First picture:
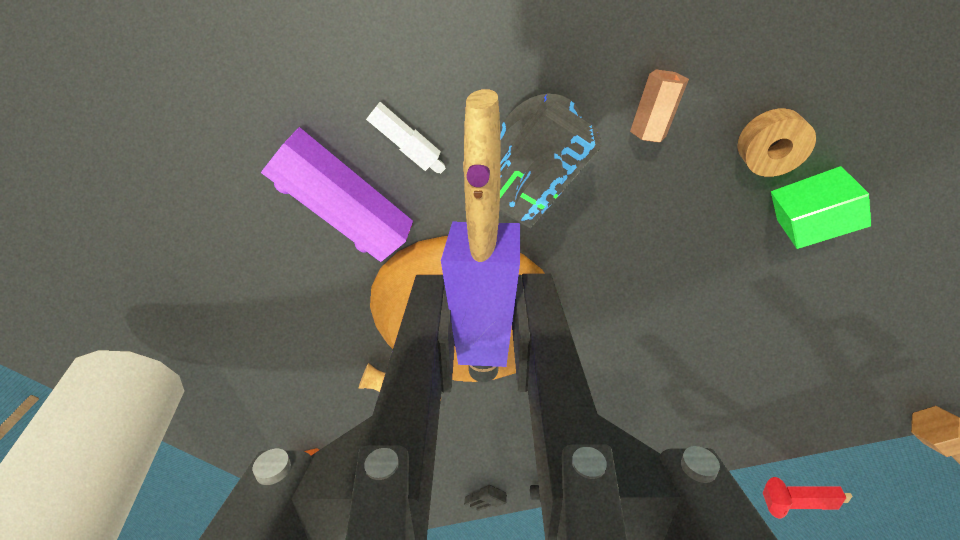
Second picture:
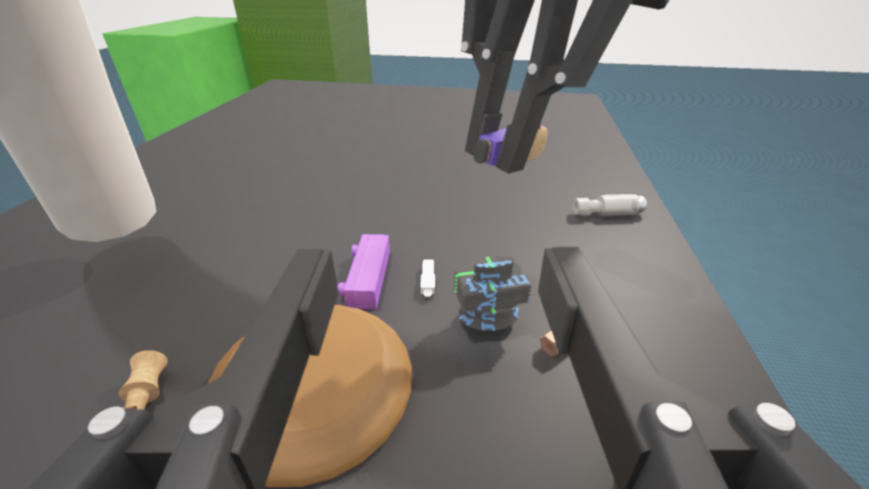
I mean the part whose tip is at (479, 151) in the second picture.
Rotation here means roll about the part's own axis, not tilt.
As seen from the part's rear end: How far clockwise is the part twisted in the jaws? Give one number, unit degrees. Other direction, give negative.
4
